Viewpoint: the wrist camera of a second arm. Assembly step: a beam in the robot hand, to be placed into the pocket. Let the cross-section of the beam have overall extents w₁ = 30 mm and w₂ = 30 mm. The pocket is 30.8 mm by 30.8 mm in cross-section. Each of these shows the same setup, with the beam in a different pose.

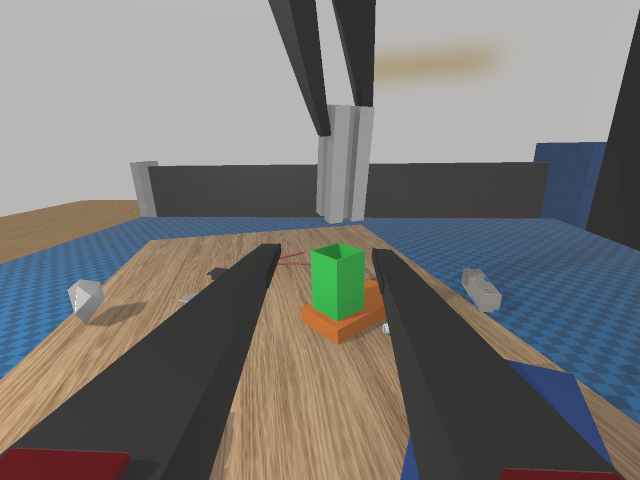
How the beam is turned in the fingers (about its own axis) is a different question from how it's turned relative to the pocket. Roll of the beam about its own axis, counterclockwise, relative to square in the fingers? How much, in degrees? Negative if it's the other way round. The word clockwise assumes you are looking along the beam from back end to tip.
-19
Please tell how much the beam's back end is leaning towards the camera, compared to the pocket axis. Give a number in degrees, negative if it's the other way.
7
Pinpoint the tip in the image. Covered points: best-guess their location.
[339, 215]
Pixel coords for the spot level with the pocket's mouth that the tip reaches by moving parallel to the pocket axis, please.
[339, 250]
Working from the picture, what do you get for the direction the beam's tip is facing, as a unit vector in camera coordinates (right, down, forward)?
[-0.05, 0.91, 0.42]

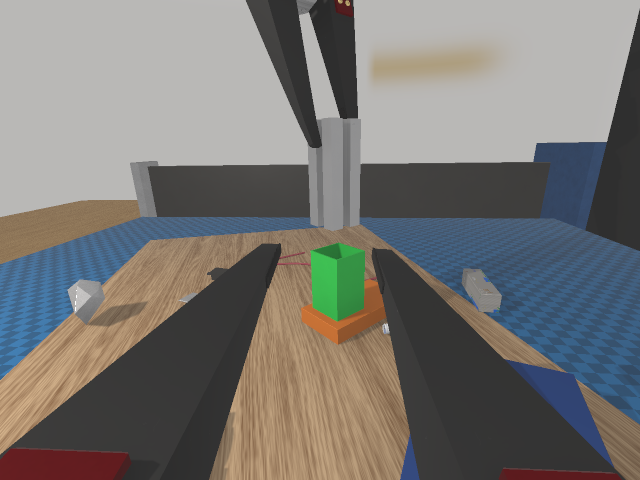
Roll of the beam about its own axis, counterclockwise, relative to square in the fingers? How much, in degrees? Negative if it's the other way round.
0
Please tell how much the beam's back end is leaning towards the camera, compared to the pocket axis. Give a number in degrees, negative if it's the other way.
0
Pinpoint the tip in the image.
[334, 224]
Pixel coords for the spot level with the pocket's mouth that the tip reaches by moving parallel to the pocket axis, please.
[335, 248]
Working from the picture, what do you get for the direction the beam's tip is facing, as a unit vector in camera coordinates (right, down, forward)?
[0.02, 0.95, 0.31]

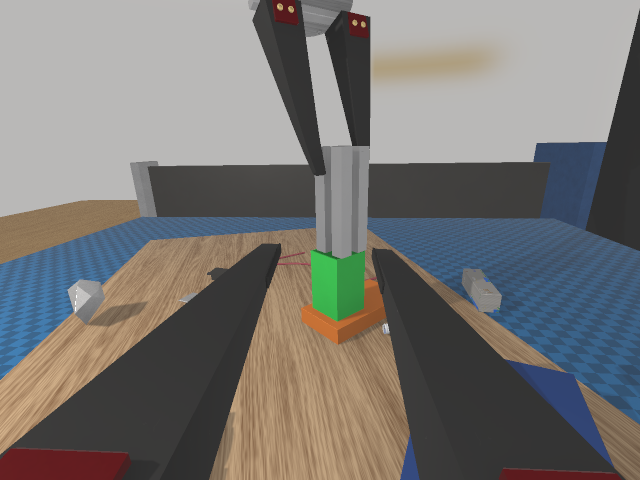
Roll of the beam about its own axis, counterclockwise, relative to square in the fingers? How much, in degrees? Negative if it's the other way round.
11
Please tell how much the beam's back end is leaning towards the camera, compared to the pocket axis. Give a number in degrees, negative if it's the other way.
1
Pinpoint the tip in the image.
[341, 249]
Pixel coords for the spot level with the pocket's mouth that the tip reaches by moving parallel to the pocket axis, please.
[341, 251]
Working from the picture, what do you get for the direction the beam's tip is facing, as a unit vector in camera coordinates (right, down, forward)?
[0.01, 0.95, 0.32]

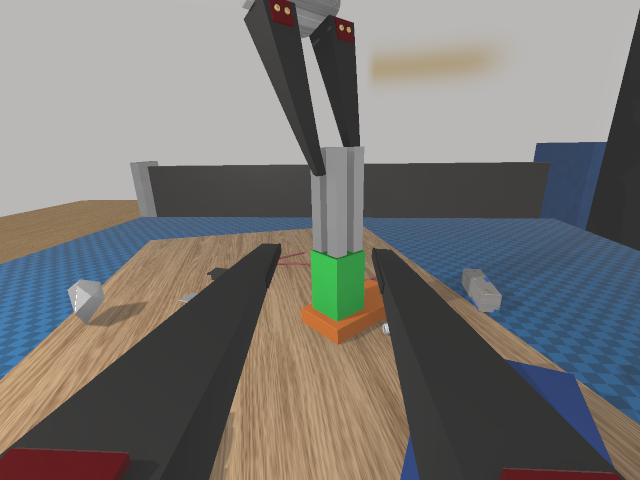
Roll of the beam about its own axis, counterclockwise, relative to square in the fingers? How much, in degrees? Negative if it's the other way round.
0
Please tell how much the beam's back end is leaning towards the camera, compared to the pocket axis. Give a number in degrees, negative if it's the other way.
0
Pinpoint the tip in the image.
[337, 249]
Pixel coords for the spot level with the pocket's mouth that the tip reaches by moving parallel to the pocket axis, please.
[337, 250]
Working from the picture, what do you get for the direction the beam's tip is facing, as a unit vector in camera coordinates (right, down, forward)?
[0.02, 0.95, 0.31]

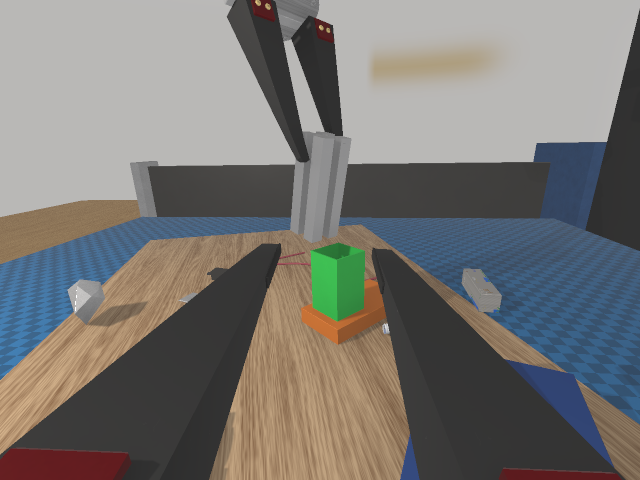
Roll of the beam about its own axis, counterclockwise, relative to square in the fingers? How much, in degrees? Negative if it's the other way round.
1
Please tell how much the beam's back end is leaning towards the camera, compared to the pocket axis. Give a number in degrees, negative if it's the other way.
8
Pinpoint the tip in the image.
[313, 233]
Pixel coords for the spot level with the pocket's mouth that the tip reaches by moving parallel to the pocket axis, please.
[314, 245]
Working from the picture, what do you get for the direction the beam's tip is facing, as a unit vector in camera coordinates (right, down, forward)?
[-0.12, 0.89, 0.44]

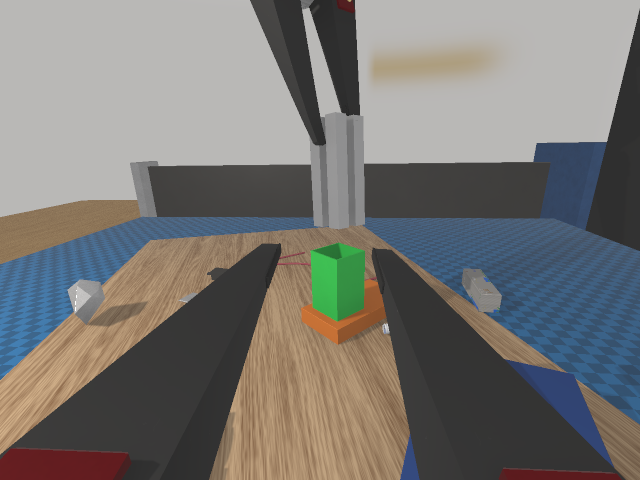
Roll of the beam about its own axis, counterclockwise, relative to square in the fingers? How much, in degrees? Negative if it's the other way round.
1
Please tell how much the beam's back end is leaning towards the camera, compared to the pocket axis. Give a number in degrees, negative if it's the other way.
-5
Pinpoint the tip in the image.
[339, 225]
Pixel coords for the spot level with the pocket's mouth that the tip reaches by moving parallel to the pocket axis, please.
[339, 251]
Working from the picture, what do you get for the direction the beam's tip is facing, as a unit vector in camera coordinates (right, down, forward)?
[0.04, 0.97, 0.22]

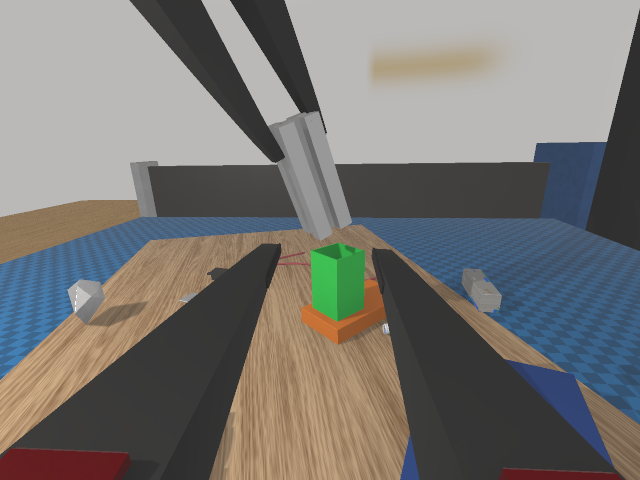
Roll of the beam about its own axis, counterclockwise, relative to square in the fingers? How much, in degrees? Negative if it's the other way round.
-12
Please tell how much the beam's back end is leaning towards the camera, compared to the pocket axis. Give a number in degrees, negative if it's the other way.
13
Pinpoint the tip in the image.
[327, 226]
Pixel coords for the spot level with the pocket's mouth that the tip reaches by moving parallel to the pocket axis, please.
[327, 255]
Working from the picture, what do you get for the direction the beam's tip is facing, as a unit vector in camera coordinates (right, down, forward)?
[0.29, 0.82, 0.49]

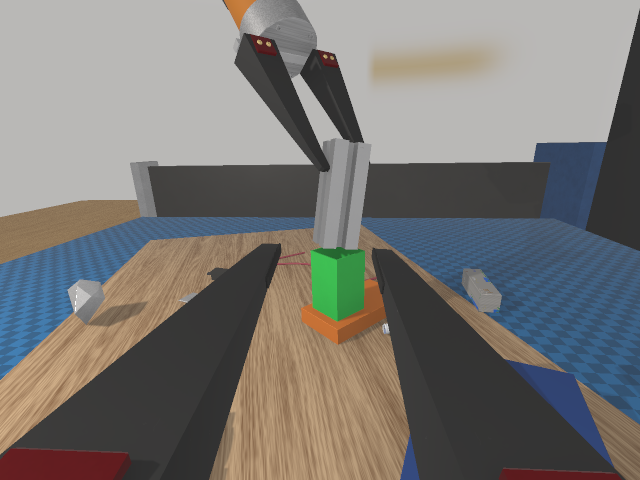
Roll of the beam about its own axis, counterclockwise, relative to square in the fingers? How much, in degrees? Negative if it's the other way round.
-23
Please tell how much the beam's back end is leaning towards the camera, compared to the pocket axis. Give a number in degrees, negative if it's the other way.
-7
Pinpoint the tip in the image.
[334, 245]
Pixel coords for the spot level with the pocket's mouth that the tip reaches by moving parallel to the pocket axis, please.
[334, 250]
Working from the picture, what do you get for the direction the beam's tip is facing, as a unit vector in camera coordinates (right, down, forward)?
[-0.12, 0.98, 0.19]
